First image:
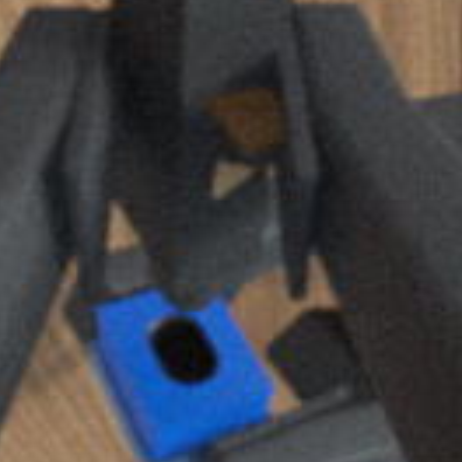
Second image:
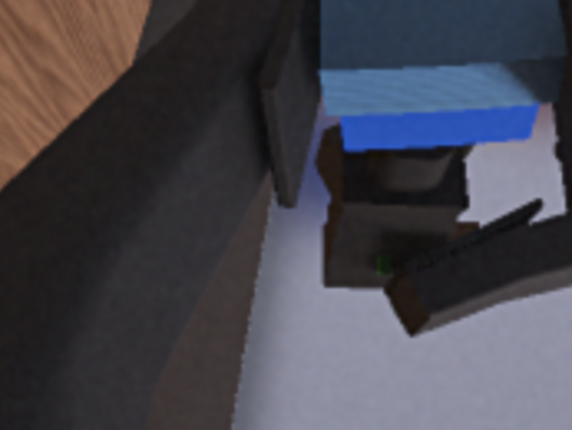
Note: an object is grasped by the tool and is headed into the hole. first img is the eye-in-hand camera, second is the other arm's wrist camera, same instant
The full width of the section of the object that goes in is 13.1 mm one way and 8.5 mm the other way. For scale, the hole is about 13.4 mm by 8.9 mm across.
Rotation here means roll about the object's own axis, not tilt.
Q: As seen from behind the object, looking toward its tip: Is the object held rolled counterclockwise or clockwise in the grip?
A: counterclockwise

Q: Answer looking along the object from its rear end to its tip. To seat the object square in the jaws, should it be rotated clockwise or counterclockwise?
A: clockwise

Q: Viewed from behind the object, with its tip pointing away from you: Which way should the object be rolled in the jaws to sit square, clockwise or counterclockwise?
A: clockwise

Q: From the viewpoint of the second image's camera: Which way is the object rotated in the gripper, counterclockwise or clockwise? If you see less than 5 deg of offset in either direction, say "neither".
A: clockwise

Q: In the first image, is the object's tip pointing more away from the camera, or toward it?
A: away
